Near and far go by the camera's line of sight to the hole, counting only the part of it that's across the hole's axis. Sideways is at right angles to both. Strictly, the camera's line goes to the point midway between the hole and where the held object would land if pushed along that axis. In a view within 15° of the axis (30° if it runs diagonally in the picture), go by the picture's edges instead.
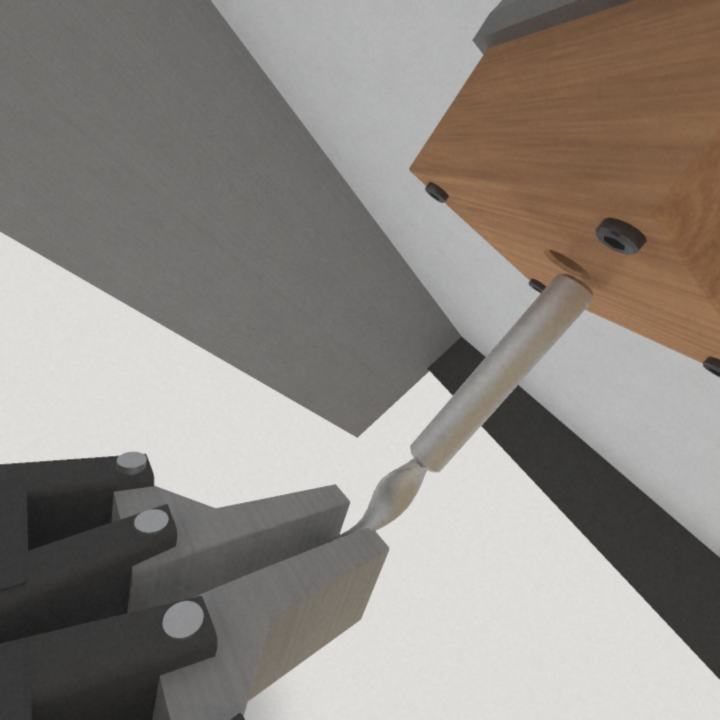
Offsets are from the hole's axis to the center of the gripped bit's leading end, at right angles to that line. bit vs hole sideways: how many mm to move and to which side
4 mm, left
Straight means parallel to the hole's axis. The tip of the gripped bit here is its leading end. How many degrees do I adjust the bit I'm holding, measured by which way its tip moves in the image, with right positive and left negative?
-2°
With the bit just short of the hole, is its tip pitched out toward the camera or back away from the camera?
Back away from the camera
